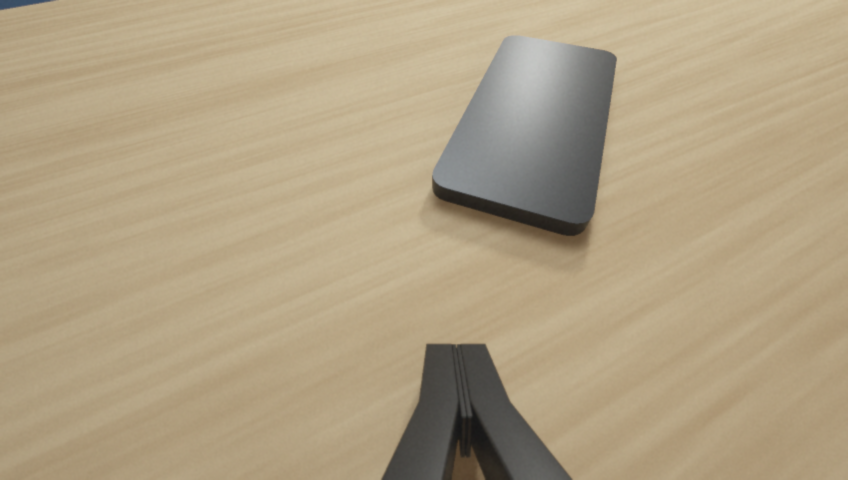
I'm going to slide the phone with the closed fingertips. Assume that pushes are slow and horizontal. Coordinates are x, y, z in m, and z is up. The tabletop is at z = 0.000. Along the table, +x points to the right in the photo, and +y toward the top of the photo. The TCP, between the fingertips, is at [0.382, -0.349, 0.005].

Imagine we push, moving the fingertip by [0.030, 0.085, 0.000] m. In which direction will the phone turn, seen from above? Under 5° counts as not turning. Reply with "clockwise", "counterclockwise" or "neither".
neither
